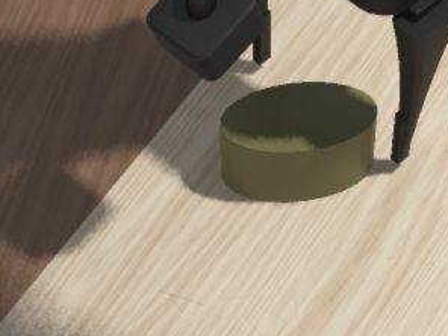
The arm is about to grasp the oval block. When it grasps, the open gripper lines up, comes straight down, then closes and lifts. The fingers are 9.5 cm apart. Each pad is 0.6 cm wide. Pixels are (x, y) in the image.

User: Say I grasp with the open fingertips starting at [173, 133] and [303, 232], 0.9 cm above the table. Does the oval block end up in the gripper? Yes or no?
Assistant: No
